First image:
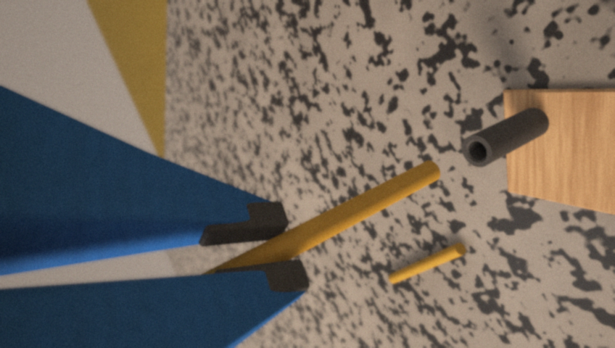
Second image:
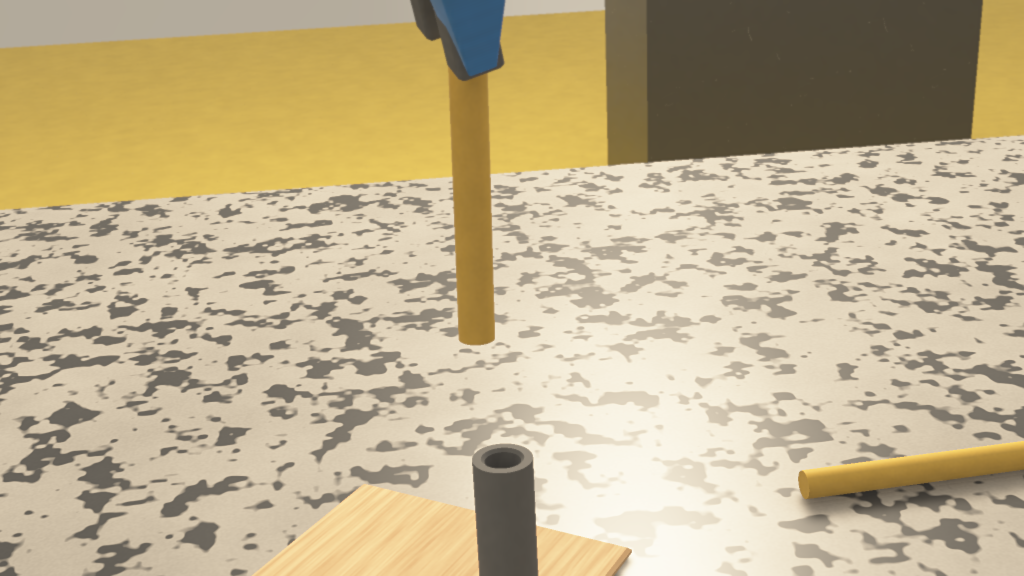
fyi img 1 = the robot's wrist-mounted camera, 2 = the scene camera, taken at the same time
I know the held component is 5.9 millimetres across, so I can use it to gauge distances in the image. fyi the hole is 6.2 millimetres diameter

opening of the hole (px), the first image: (476, 151)
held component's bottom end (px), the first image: (431, 170)
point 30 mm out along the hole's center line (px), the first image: (406, 186)
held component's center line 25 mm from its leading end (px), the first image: (361, 207)
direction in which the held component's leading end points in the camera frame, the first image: [0.83, -0.36, 0.43]
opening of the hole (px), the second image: (502, 457)
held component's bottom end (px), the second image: (476, 338)
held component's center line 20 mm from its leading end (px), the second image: (472, 219)
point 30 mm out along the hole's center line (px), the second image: (493, 290)
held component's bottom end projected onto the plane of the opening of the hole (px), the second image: (484, 461)
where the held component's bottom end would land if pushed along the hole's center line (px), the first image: (482, 144)
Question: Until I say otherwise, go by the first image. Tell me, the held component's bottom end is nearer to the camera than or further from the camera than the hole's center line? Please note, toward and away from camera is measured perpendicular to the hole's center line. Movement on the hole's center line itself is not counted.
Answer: nearer
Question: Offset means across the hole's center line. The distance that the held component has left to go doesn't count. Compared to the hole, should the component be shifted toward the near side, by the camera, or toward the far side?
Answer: Toward the far side, 3.1 mm.
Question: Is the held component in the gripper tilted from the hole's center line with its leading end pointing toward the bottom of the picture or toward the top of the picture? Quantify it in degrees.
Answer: 1° up
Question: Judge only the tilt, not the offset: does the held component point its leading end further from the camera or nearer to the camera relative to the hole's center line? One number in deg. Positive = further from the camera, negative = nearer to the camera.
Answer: -1
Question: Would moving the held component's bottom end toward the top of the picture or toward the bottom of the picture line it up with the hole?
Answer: down
